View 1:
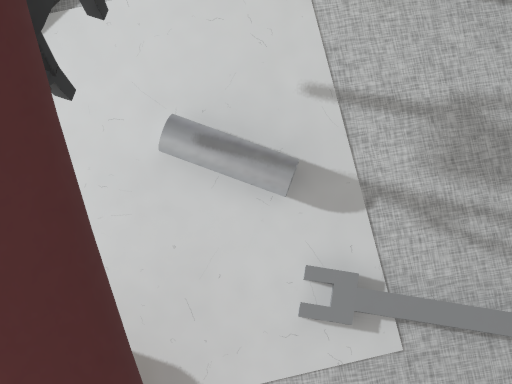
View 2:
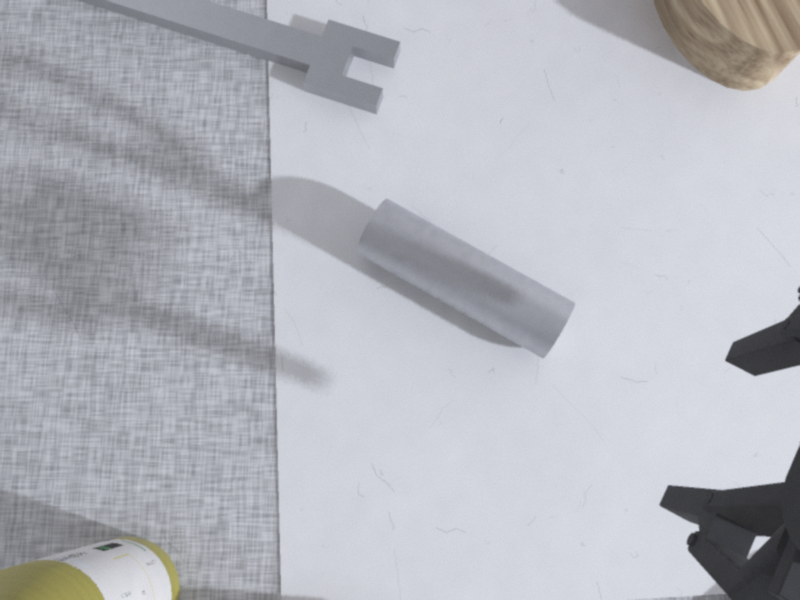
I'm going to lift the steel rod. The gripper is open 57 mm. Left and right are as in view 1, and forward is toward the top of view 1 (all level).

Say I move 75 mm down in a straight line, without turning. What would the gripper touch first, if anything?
Nothing
